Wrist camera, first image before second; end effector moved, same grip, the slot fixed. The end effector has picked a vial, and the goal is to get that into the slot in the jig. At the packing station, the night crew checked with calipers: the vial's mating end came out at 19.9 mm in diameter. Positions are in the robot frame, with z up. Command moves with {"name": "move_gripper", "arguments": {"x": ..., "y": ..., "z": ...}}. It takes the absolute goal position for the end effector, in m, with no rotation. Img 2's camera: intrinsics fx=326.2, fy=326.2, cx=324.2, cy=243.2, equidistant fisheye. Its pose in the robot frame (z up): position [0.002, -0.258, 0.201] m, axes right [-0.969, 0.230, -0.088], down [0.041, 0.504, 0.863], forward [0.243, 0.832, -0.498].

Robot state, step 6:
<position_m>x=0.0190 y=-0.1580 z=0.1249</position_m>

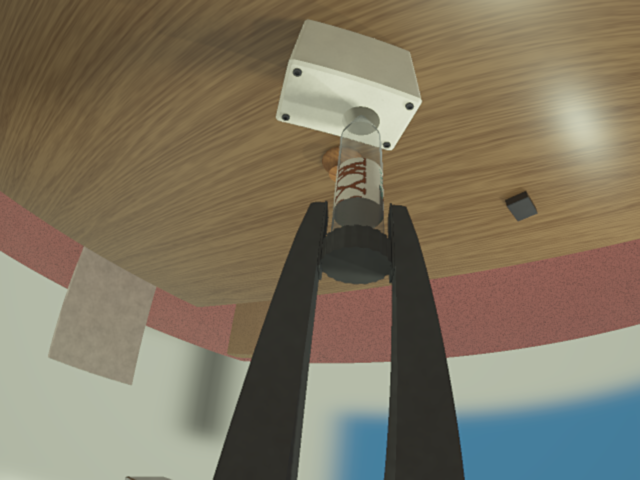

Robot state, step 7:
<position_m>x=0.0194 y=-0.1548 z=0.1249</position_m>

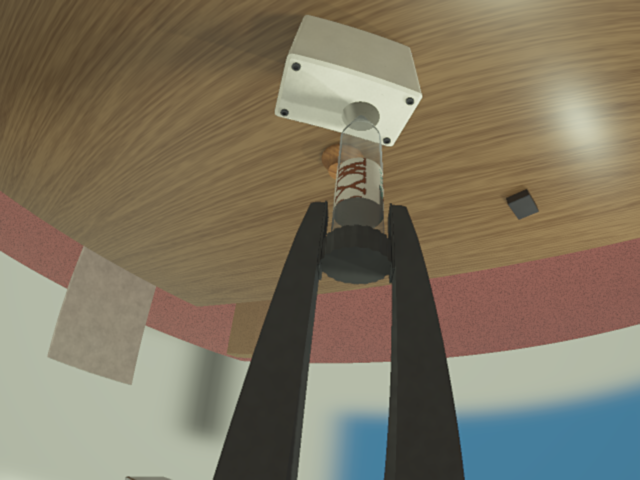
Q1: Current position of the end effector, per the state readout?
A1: x=0.0194 y=-0.1548 z=0.1249
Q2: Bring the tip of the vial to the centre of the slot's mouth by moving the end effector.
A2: {"name": "move_gripper", "arguments": {"x": 0.0197, "y": -0.1548, "z": 0.1228}}
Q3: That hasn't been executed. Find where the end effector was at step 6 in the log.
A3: x=0.0190 y=-0.1580 z=0.1249
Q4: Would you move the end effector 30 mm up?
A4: {"name": "move_gripper", "arguments": {"x": 0.0194, "y": -0.1548, "z": 0.1549}}
